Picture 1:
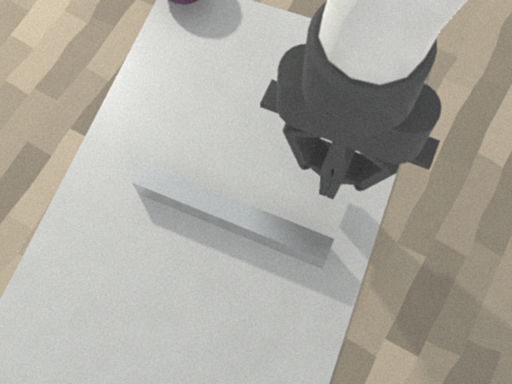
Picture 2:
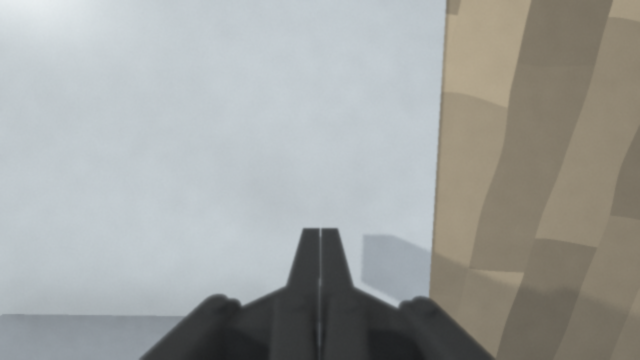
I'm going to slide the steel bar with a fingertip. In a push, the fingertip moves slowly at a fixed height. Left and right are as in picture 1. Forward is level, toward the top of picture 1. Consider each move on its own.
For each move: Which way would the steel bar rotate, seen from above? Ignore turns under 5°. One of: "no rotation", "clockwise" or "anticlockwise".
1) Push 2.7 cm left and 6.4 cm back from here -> clockwise
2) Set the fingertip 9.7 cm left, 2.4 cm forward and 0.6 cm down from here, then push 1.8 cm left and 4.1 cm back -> anticlockwise
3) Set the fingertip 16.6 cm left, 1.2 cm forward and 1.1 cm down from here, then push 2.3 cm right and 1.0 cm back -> no rotation
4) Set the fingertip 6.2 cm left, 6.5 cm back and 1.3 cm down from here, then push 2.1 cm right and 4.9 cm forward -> anticlockwise
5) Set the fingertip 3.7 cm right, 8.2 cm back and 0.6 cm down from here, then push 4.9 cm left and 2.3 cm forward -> no rotation
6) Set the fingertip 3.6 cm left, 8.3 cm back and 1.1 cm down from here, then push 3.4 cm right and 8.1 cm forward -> anticlockwise
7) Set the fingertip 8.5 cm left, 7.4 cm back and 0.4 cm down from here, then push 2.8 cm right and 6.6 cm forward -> anticlockwise
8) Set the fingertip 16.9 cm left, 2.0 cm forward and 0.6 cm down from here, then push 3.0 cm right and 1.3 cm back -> no rotation
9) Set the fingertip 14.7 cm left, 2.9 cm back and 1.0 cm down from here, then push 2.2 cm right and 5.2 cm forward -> clockwise
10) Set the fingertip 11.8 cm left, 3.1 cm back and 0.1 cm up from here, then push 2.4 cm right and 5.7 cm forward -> clockwise
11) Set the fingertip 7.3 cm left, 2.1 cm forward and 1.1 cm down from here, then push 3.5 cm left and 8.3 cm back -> anticlockwise
